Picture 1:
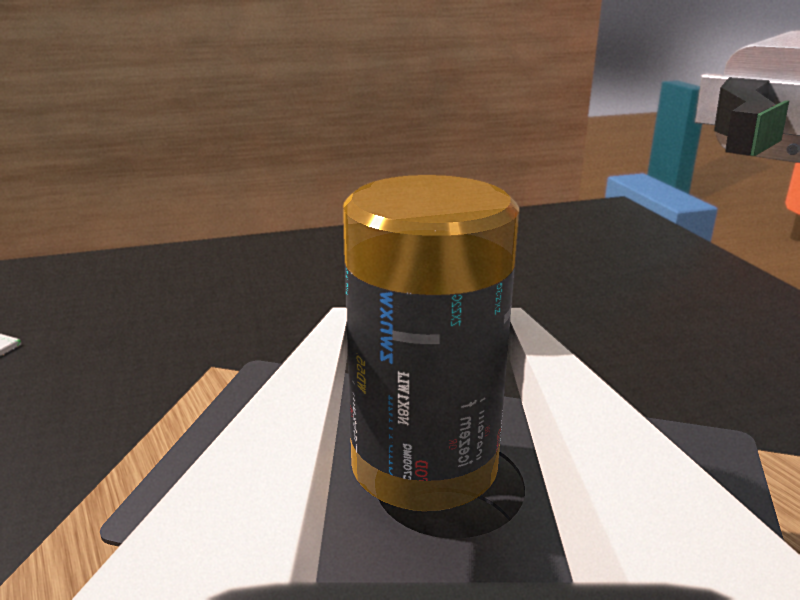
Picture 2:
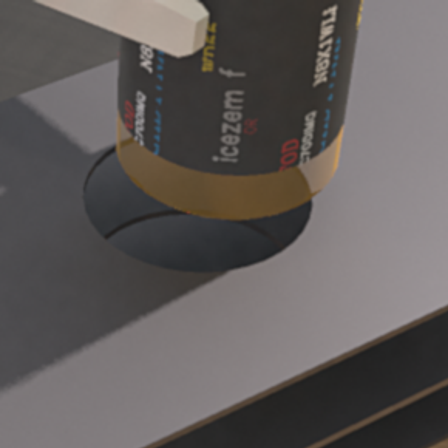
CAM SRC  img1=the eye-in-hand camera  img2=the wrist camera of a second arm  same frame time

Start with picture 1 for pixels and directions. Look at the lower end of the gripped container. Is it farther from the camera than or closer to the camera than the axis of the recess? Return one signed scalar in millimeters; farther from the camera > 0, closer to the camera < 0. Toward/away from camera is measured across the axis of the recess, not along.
0

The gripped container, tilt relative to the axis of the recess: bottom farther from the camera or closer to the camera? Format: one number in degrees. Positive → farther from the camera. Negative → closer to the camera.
-1
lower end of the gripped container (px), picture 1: (424, 465)
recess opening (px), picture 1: (449, 482)
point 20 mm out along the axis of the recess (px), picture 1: (451, 422)
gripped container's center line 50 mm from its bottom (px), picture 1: (428, 298)
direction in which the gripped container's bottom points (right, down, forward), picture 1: [0.00, 0.90, 0.43]
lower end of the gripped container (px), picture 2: (226, 154)
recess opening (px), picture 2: (197, 195)
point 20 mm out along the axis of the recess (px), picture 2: (203, 103)
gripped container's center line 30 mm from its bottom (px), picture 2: (239, 10)
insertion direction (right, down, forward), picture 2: [-0.01, 0.68, 0.73]
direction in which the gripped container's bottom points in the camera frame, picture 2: [-0.01, 0.67, 0.74]
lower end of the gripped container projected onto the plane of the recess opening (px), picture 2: (224, 178)
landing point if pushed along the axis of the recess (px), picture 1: (424, 481)
